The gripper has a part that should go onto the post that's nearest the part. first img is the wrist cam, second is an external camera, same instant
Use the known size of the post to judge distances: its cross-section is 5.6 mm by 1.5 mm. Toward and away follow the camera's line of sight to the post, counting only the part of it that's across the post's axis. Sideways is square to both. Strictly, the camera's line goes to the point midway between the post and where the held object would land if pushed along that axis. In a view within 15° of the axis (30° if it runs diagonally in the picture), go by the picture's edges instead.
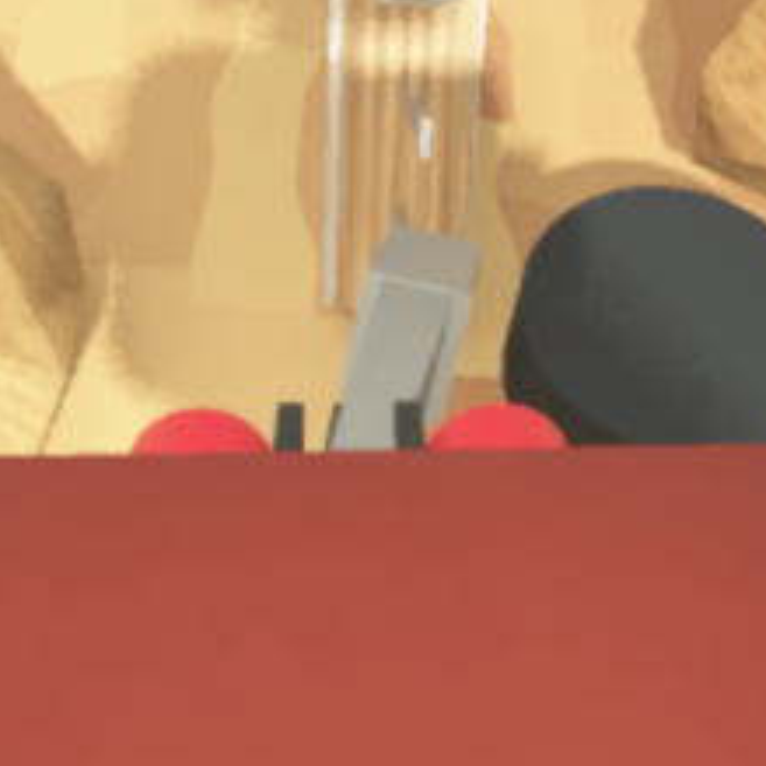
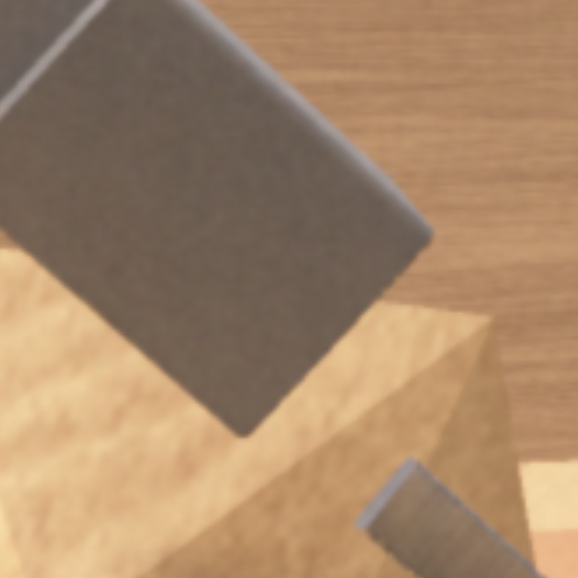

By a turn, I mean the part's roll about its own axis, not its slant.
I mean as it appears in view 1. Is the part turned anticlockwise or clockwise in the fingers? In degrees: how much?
Clockwise, 12.1°
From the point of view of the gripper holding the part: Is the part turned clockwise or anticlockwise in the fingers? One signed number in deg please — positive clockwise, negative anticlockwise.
+12.1
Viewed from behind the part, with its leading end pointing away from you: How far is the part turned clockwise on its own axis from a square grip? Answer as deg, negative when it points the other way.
+12.1
